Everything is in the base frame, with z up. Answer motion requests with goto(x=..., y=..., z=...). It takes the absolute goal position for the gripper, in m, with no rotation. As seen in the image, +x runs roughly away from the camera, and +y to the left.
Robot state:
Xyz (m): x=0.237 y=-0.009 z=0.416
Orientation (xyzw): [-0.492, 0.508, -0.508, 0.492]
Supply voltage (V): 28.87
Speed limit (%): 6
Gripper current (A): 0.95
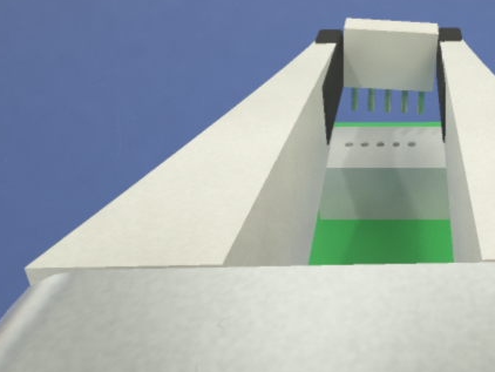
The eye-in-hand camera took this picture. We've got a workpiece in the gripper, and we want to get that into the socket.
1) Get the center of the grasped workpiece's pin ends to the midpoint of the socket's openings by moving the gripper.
goto(x=0.240, y=-0.006, z=0.402)

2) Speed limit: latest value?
6%

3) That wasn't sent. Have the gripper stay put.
goto(x=0.237, y=-0.009, z=0.416)
